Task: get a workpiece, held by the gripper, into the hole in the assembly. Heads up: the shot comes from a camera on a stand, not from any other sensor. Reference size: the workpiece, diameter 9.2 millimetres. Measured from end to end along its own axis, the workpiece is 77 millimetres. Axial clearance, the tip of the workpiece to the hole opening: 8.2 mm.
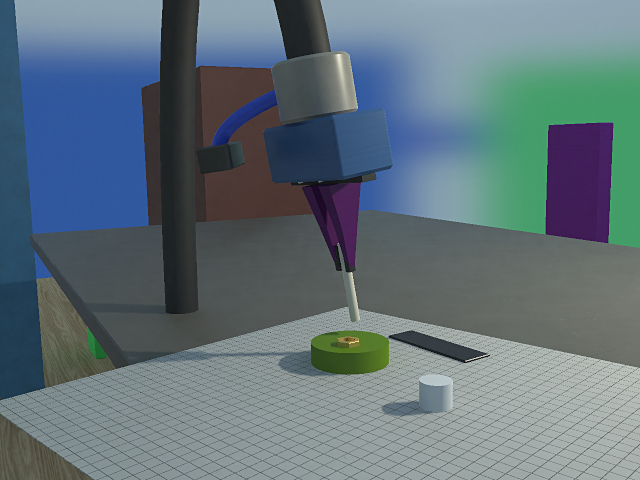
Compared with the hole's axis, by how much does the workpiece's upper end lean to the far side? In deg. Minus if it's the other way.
-2
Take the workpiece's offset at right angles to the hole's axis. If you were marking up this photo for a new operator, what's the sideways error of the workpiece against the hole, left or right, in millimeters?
Right, 6.8 mm
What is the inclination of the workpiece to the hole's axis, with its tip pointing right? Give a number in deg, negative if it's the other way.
+9
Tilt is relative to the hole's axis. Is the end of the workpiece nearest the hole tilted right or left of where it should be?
right
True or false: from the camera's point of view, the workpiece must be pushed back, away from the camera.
False
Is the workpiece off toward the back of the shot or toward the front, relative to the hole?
Toward the back
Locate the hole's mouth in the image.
(348, 339)
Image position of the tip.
(355, 320)
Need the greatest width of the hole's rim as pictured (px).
13 px
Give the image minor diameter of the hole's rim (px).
4 px
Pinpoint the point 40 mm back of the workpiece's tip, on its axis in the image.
(348, 280)
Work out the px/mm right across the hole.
1.1
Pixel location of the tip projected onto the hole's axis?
(348, 330)
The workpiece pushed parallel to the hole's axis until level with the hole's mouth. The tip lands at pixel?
(355, 328)
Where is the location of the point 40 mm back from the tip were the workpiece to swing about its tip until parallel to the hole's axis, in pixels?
(354, 279)
